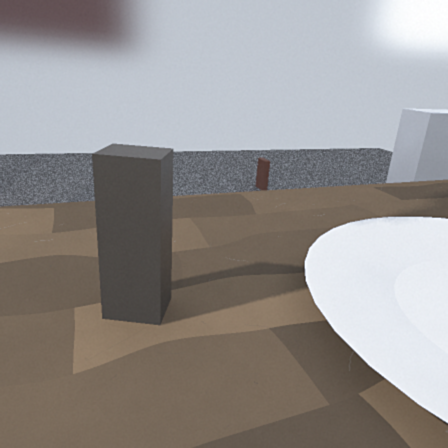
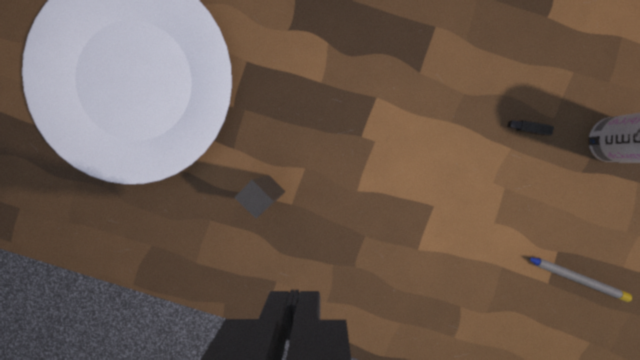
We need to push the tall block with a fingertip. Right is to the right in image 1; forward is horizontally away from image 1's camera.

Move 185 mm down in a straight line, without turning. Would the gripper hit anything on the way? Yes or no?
No
